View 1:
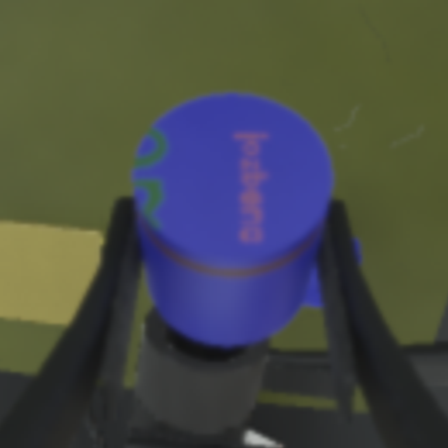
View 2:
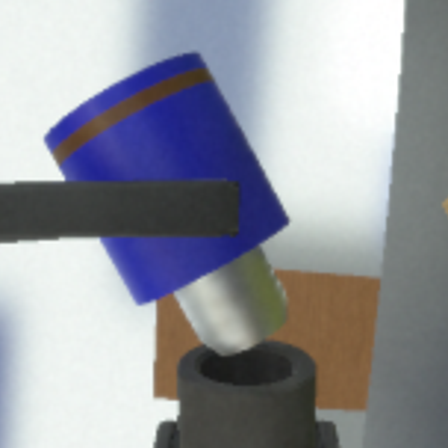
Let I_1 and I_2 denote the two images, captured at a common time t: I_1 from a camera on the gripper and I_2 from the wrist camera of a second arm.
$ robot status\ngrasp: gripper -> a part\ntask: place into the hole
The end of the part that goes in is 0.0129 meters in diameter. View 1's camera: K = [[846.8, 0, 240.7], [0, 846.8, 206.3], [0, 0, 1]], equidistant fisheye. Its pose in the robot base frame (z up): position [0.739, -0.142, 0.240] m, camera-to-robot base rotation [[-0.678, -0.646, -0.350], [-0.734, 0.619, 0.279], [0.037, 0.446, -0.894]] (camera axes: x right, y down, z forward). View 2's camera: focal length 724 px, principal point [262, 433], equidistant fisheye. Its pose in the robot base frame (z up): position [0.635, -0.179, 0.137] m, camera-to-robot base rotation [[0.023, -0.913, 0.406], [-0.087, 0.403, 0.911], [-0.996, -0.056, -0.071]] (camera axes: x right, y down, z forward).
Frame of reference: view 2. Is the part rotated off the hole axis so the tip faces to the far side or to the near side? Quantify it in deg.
Near side, 8°
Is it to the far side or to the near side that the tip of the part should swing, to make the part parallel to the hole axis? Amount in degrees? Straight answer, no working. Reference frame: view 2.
Far side, 8°
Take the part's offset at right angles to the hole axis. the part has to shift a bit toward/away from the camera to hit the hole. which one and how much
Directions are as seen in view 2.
away, 2.0 mm
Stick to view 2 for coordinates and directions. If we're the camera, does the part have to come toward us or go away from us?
away from us
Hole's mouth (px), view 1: [207, 329]
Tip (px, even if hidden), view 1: [226, 303]
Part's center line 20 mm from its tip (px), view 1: [229, 239]
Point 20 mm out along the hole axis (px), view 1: [230, 220]
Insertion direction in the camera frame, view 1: [-0.18, 0.85, 0.49]
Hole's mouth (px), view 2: [246, 362]
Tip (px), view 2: [253, 336]
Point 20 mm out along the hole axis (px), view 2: [247, 221]
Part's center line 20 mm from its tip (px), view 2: [181, 204]
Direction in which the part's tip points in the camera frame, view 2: [0.46, 0.82, 0.32]
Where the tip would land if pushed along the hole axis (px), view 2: [253, 368]
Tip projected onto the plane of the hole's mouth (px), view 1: [221, 328]
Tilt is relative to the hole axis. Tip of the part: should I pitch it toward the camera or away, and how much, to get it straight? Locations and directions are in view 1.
Toward, 29°
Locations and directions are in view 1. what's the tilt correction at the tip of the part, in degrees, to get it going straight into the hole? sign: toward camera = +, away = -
+29°
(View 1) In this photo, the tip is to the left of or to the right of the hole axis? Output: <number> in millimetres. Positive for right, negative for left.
1.9
